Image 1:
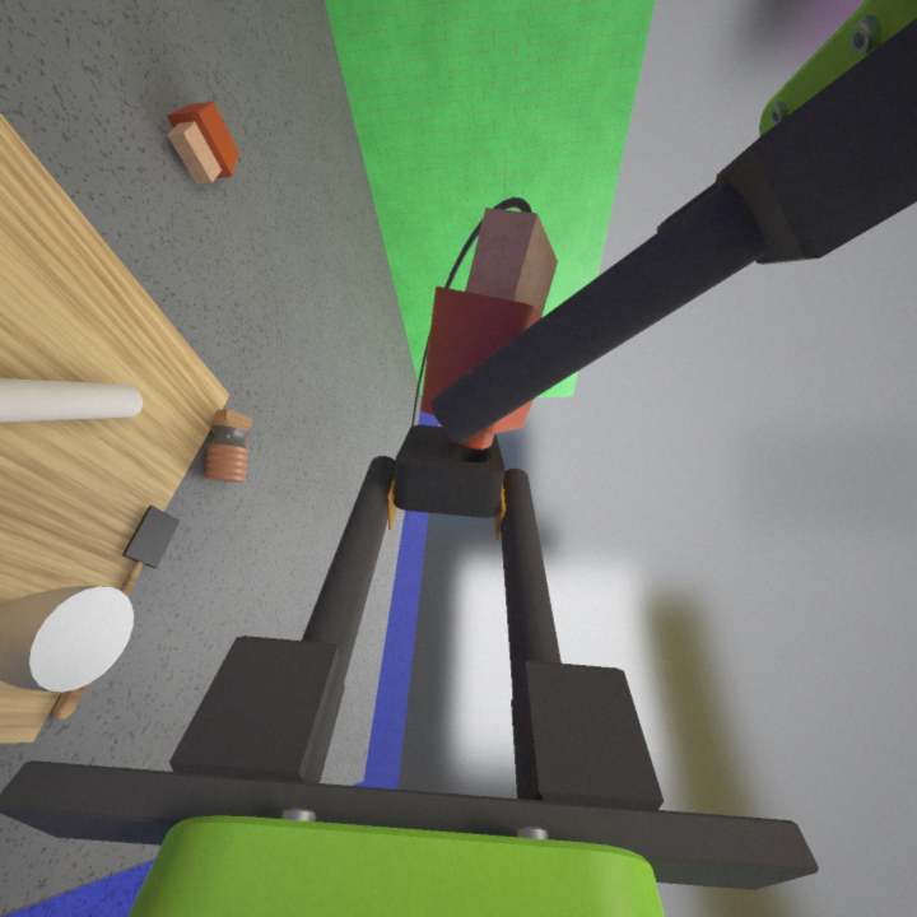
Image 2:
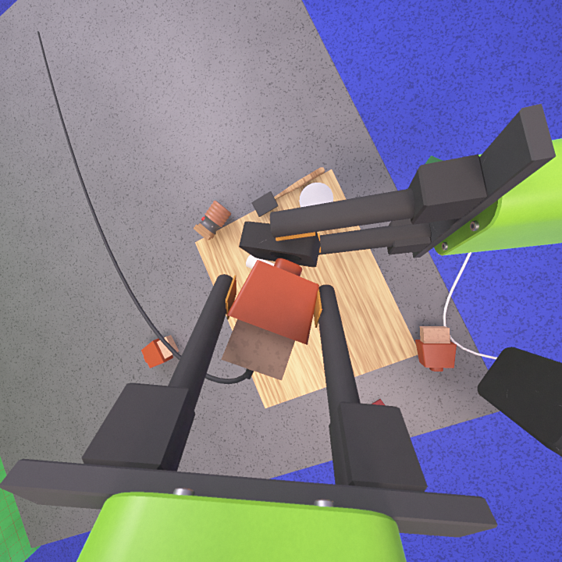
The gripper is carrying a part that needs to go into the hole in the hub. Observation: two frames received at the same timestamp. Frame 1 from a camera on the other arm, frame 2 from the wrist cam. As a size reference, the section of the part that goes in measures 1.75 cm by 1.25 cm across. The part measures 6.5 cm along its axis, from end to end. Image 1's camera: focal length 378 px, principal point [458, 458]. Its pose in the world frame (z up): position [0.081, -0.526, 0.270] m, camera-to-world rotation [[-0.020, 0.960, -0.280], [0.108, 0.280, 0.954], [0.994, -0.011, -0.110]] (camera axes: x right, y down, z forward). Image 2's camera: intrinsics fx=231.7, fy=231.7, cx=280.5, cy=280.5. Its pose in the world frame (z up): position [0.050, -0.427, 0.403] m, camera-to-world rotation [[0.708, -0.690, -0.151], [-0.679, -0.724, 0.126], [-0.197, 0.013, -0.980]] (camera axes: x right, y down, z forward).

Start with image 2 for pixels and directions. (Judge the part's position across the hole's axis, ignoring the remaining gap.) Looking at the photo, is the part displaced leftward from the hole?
No
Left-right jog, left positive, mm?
3 mm
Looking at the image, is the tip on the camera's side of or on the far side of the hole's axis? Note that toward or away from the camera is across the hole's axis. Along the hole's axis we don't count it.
Camera's side
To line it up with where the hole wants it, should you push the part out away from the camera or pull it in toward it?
Push out
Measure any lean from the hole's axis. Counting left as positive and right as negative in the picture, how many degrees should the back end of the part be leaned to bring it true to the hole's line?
-9°
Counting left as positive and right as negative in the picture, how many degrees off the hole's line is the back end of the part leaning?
9°
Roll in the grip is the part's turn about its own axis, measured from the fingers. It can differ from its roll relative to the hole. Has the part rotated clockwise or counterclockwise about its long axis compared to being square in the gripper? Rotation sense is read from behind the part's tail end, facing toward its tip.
Clockwise
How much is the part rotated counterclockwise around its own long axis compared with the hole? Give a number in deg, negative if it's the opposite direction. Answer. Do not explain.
-24
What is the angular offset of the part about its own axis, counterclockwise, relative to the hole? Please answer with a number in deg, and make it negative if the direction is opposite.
-24
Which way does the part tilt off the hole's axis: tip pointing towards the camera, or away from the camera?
Away
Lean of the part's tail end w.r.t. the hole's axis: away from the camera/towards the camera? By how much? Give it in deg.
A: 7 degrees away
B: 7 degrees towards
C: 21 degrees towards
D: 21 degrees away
B
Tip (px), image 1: [469, 442]
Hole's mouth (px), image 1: [468, 451]
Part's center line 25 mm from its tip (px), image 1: [489, 369]
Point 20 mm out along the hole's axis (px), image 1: [475, 395]
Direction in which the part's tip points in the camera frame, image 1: [-0.25, 0.94, 0.23]
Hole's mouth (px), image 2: [285, 256]
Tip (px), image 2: [289, 264]
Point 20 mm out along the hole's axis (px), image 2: [279, 287]
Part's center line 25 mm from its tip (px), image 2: [275, 301]
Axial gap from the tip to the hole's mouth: 5 mm
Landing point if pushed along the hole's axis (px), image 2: [290, 257]
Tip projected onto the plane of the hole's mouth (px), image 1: [468, 455]
